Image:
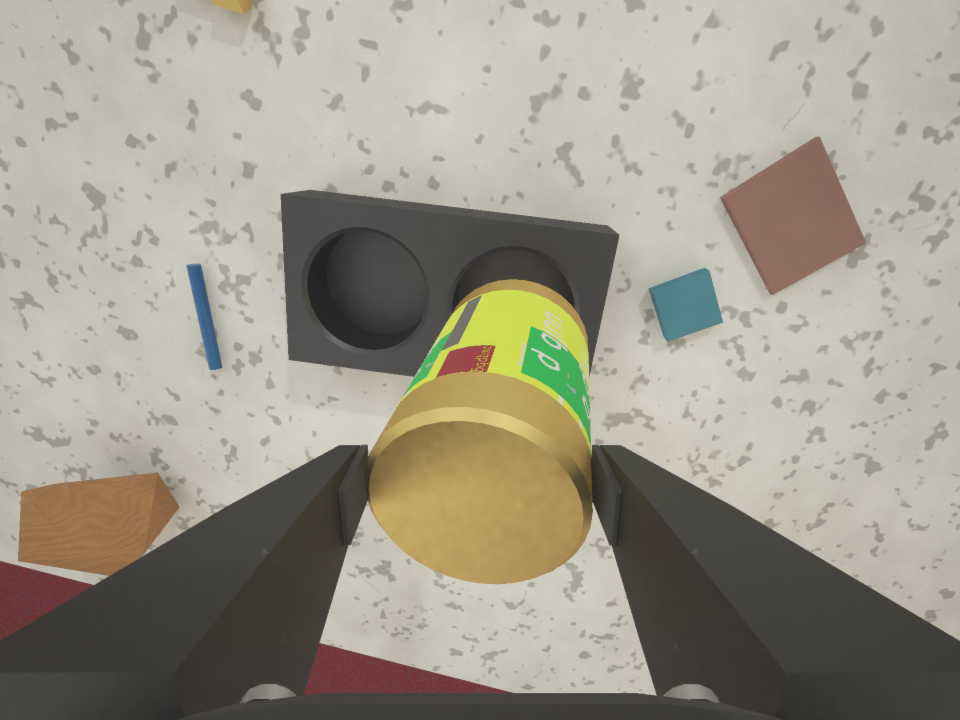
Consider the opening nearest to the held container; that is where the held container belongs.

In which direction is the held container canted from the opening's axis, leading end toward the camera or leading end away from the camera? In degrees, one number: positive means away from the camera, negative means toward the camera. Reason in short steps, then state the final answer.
Leading end at x=515, y=345
50 mm back along its center line: x=495, y=424
If it were straight, that would be at x=512, y=409
The difference has a component of 16.9 px away from the camera
At about 3.17 px/mm, that's 16.9 / 3.17 = 5.3 mm
Its back end leans asin(5.3 / 50) = 6° that way, so its leading end points toward the camera
So: -6

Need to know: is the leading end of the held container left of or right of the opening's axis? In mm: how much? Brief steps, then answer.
Leading end at x=515, y=345, opening at x=512, y=313
Gap along the axis ≈ 39.9 mm
Pushed straight in, it lands at x=517, y=313
Its miss has a component of 4.7 px right
Scale that way ≈ 2.26 px/mm
Offset = 4.7 / 2.26 = 2.1 mm
So: 2.1 mm right

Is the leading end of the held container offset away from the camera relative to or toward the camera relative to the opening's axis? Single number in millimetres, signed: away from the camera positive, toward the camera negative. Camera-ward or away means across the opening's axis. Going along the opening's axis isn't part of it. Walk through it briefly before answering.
Leading end at x=515, y=345, opening at x=512, y=313
Gap along the axis ≈ 39.9 mm
Pushed straight in, it lands at x=517, y=313
Its miss has a component of 0.5 px away from the camera
Scale that way ≈ 2.17 px/mm
Offset = 0.5 / 2.17 = 0.2 mm
So: 0.2

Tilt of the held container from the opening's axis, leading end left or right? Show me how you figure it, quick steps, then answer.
Leading end at x=515, y=345
50 mm back along its center line: x=495, y=424
If it were straight, that would be at x=512, y=409
The difference has a component of 16.7 px left
At about 3.61 px/mm, that's 16.7 / 3.61 = 4.6 mm
Its back end leans asin(4.6 / 50) = 5° that way, so its leading end points right
So: Right
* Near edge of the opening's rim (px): x=516, y=250
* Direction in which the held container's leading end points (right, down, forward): [0.18, -0.47, 0.87]
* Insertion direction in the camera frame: [0.08, -0.38, 0.92]
